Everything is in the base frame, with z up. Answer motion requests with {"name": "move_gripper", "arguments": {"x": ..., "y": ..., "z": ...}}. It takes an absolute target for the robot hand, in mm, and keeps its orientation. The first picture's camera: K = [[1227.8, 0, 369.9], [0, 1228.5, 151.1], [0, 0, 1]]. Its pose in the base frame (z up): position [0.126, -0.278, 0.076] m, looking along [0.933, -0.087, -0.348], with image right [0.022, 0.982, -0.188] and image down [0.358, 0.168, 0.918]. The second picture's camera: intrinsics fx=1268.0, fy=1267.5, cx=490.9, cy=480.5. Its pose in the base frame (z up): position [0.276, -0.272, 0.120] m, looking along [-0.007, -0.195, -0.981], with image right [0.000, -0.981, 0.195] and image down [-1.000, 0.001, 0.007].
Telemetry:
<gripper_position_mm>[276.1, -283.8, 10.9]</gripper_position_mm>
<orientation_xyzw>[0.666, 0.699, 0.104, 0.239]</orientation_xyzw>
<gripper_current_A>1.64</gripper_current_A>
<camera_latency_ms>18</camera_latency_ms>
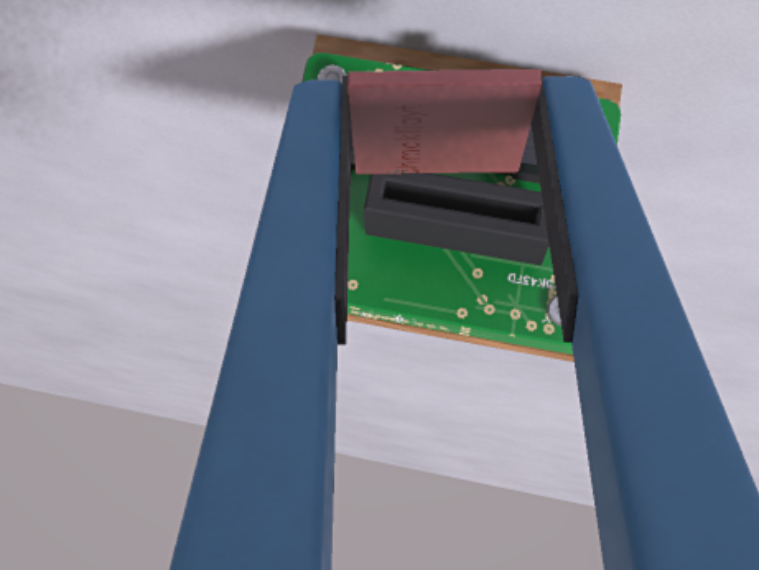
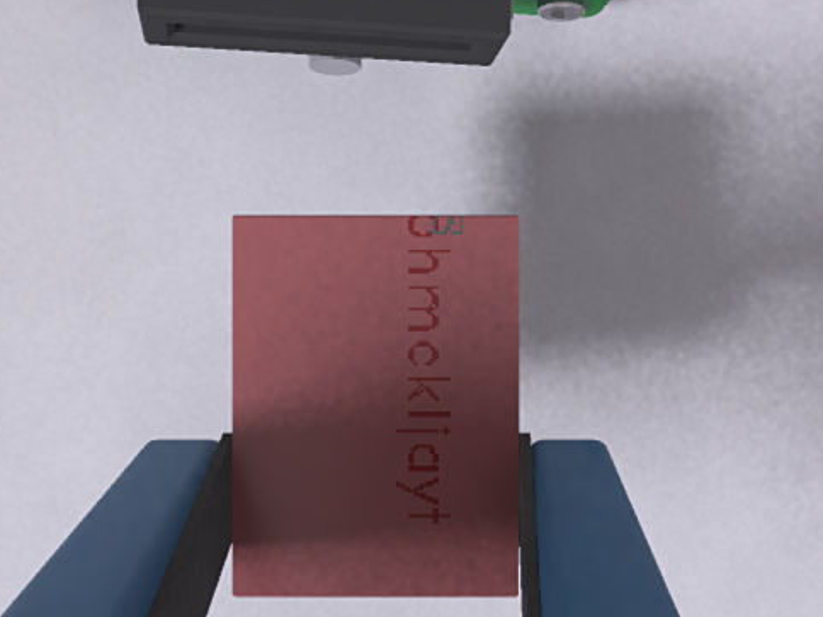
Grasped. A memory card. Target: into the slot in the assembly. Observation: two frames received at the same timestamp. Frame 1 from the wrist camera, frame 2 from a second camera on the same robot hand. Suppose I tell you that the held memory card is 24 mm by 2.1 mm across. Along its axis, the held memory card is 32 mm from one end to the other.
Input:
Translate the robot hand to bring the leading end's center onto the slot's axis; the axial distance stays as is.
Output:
{"name": "move_gripper", "arguments": {"x": 276.1, "y": -279.6, "z": 10.7}}
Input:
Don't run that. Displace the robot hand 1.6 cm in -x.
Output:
{"name": "move_gripper", "arguments": {"x": 260.1, "y": -283.8, "z": 10.9}}
